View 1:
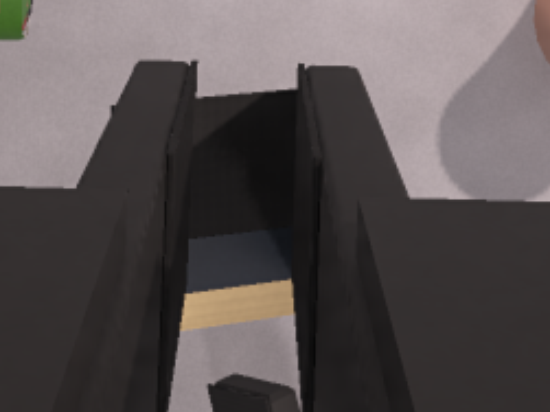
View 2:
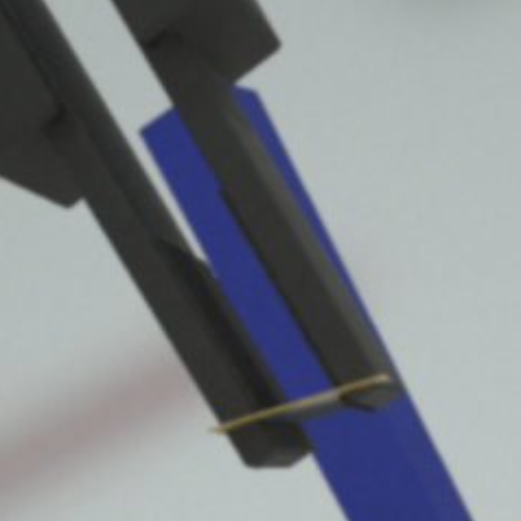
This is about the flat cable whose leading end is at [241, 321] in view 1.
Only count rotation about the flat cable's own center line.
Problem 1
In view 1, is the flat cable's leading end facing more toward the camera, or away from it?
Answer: away

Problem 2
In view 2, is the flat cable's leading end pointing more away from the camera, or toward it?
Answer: toward

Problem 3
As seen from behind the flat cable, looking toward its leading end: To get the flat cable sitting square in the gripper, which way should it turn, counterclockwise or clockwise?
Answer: clockwise
